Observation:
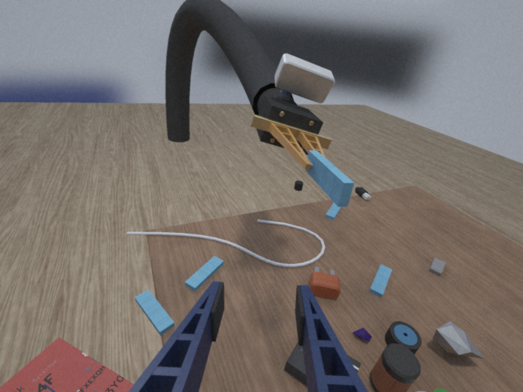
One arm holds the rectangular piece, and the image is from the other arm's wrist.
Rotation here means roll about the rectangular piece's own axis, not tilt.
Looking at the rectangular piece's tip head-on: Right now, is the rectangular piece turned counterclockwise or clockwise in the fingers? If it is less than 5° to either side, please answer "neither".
counterclockwise

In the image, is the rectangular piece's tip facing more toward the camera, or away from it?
toward

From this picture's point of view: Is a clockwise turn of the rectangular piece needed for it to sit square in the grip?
yes

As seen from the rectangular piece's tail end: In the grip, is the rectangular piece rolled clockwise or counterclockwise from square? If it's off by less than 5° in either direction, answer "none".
clockwise
